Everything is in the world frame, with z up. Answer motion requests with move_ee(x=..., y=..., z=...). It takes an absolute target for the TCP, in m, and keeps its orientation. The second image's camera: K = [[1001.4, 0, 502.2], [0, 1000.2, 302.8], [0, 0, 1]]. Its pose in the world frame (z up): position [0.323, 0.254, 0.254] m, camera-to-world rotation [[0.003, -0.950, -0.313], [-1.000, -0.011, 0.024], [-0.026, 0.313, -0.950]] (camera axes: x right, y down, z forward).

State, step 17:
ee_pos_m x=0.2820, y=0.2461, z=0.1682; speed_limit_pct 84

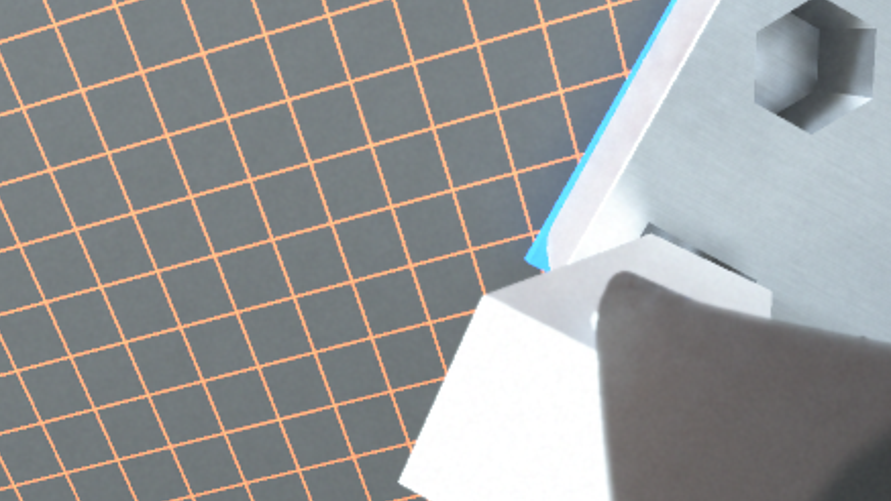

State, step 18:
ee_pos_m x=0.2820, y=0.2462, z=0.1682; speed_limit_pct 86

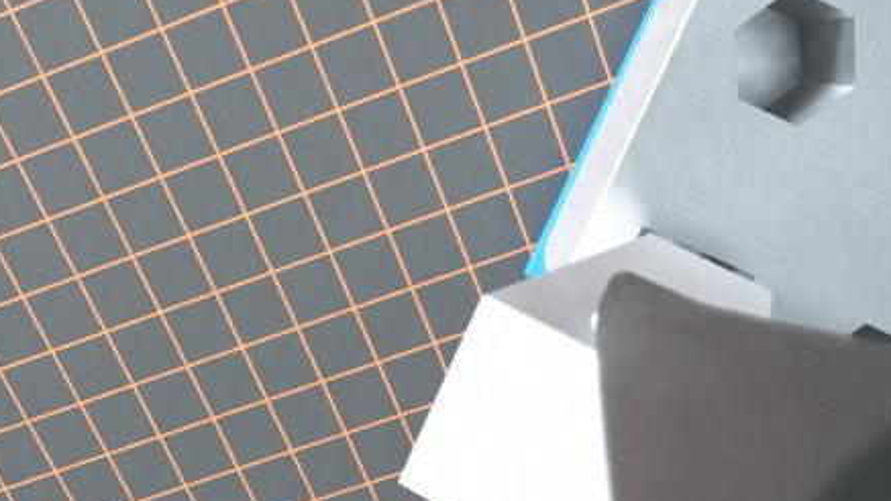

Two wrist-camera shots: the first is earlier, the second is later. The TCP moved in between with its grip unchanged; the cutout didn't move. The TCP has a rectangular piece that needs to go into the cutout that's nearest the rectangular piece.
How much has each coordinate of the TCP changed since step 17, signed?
x=0.0000, y=0.0001, z=0.0000
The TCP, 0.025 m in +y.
move_ee(x=0.2820, y=0.2712, z=0.1682)
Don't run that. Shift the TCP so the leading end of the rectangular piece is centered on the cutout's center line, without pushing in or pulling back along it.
move_ee(x=0.2820, y=0.2463, z=0.1682)
